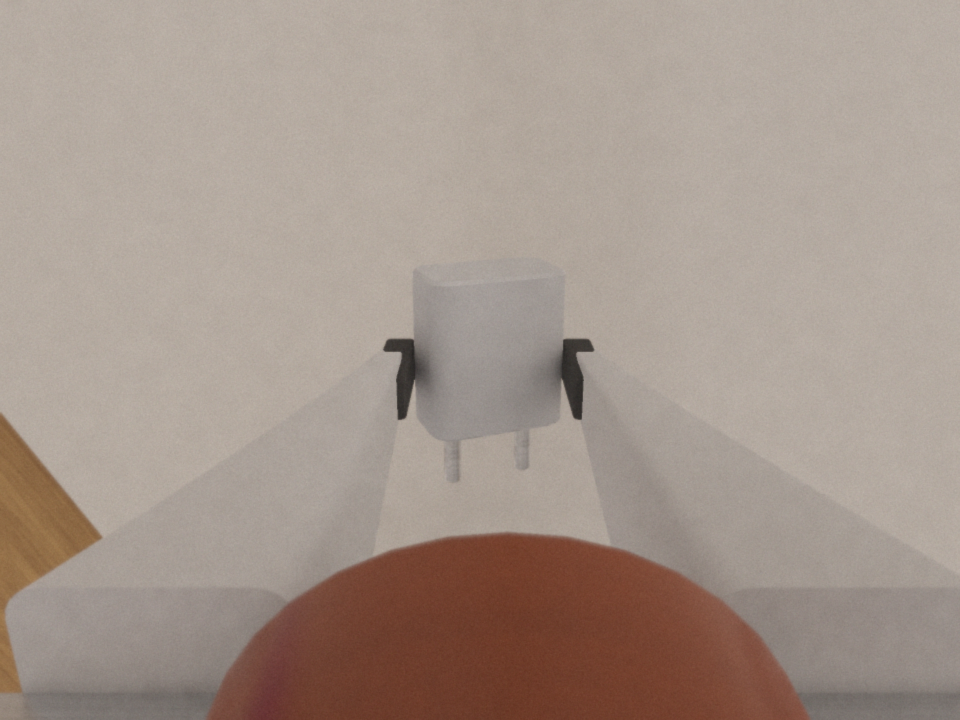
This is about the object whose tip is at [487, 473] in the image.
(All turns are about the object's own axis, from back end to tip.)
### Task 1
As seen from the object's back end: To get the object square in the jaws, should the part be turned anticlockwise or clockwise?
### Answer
Clockwise
